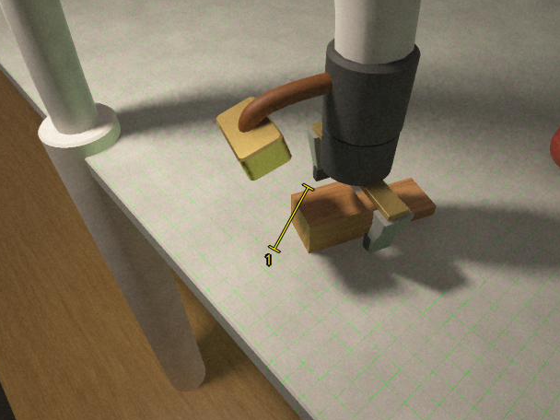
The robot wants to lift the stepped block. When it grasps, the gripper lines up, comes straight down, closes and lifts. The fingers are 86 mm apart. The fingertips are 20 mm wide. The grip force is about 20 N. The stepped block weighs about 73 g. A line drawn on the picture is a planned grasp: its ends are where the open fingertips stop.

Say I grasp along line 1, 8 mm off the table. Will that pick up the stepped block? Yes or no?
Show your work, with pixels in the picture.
Open fingertips: [274, 249] and [308, 187]
Way in: clear.
The fingers overlap it by 27 mm from their tips.
They meet a corner or a slope.
That's too steep for friction to hold.
Answer: No
